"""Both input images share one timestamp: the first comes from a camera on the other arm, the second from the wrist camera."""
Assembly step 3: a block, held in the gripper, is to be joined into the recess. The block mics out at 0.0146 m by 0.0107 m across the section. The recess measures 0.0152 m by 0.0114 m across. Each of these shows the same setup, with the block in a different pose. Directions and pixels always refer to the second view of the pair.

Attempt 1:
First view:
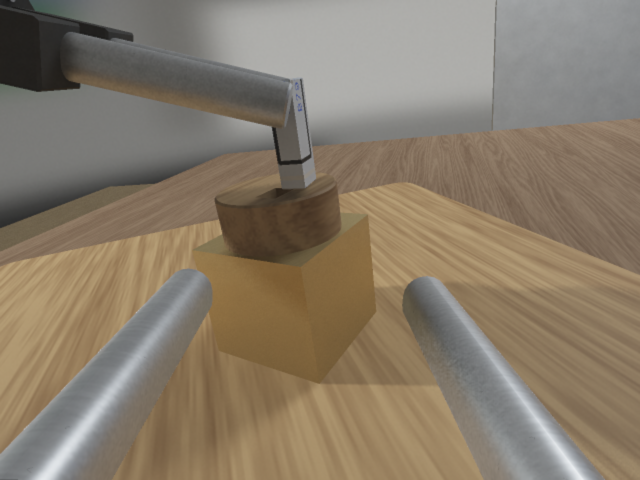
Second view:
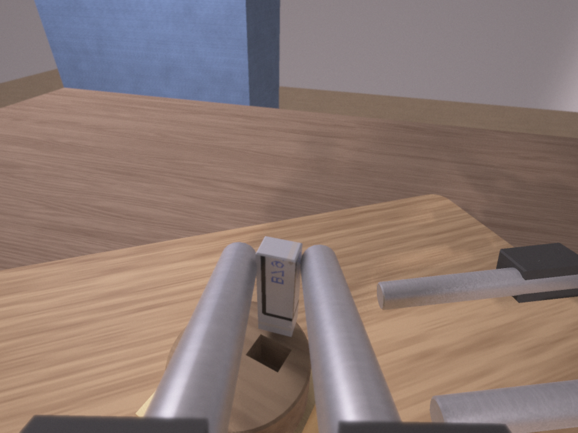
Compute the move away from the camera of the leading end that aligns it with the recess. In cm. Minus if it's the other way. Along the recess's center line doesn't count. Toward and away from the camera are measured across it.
-1.2

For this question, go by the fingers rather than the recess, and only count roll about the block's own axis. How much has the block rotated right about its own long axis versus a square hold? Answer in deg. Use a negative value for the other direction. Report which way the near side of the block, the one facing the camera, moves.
-15

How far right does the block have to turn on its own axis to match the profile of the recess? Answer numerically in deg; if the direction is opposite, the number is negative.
-14
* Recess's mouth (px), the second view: [268, 352]
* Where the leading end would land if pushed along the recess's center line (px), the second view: [278, 328]
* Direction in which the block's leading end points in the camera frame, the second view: [-0.03, 0.82, 0.57]

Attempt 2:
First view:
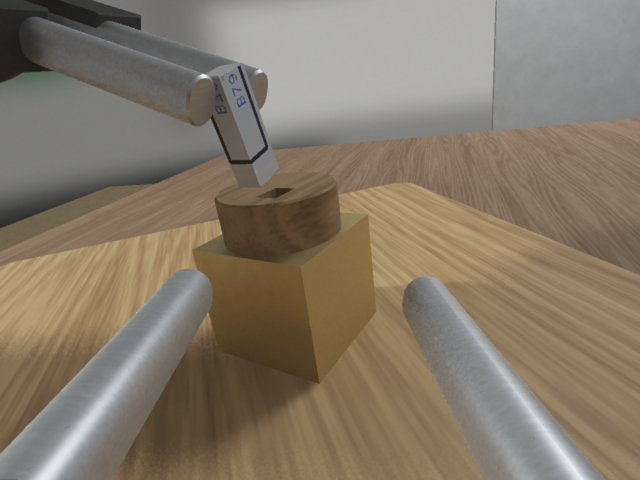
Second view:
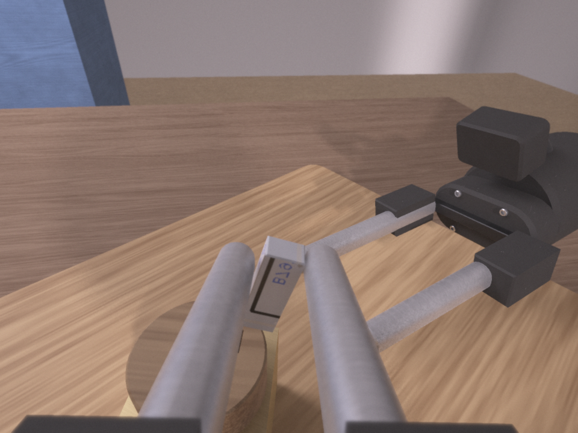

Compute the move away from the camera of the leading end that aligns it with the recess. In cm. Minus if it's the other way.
-0.1

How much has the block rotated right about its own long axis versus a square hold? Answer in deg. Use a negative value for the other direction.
-2

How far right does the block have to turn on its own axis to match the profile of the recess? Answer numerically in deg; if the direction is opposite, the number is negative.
-3
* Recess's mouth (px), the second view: [224, 339]
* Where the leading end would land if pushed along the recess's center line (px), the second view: [257, 333]
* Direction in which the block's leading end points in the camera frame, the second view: [-0.30, 0.76, 0.57]

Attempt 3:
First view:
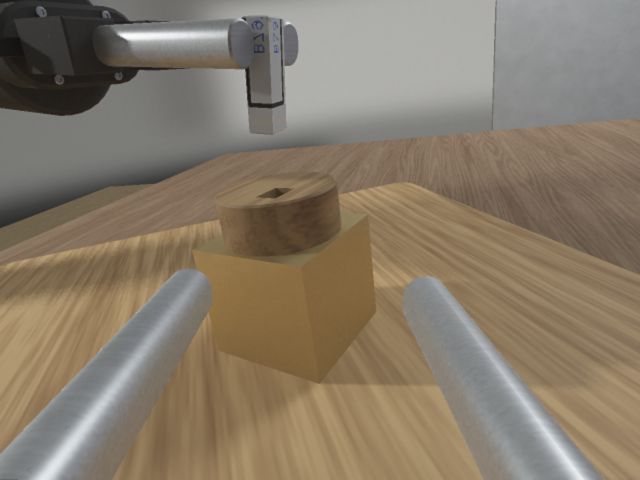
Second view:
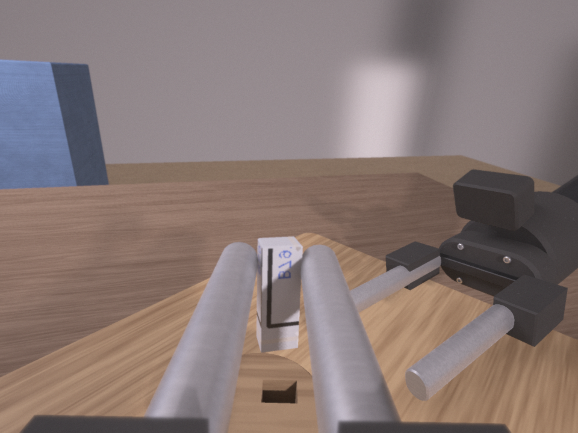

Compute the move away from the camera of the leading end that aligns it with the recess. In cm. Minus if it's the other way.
0.0

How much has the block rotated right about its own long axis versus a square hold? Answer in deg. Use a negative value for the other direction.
+14

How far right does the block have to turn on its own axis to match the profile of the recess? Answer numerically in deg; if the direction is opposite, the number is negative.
-14
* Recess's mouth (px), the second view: [279, 391]
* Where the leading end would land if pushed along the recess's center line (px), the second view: [274, 390]
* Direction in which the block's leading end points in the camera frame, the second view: [-0.04, 0.97, 0.25]

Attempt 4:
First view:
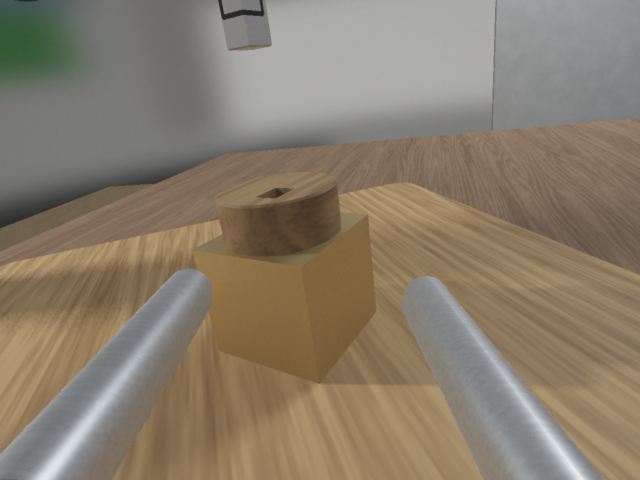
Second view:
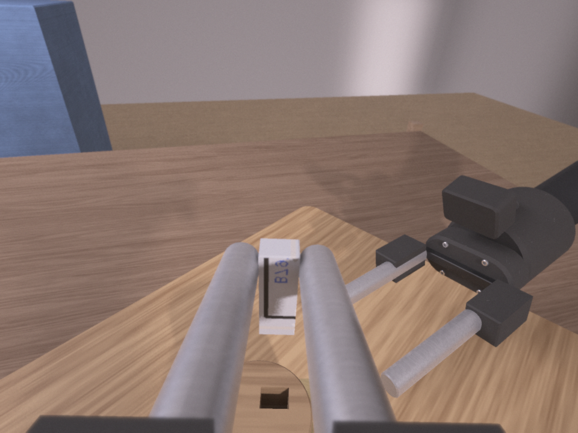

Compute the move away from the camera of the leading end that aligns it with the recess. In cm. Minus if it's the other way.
0.0

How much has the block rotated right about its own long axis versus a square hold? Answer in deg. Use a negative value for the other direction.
0

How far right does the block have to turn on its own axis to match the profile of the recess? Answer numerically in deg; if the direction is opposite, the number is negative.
0
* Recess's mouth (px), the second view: [274, 397]
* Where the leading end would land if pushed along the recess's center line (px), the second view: [274, 397]
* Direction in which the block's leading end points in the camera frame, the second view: [-0.04, 0.83, 0.55]
